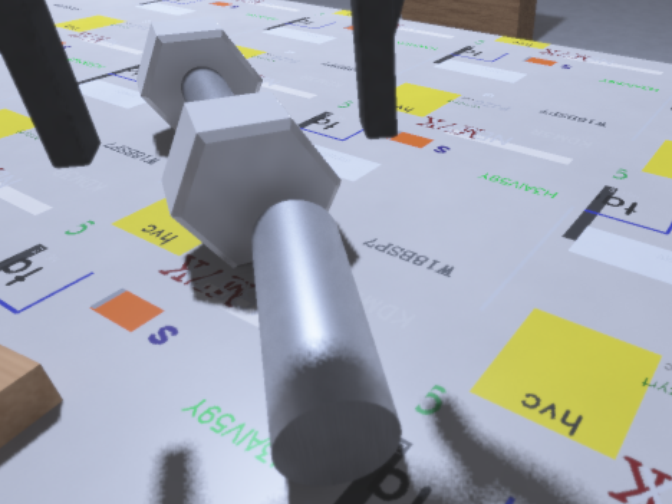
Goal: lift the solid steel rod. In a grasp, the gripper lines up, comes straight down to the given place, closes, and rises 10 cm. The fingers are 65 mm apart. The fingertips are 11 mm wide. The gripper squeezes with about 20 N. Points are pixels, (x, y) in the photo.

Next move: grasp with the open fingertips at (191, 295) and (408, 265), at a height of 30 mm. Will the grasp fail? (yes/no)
yes
